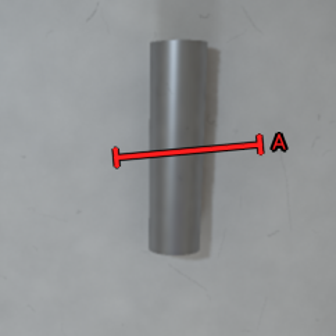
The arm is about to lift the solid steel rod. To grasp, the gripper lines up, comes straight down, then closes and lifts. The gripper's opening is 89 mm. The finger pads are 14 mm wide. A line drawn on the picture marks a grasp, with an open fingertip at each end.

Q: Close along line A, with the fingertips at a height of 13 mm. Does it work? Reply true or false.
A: true
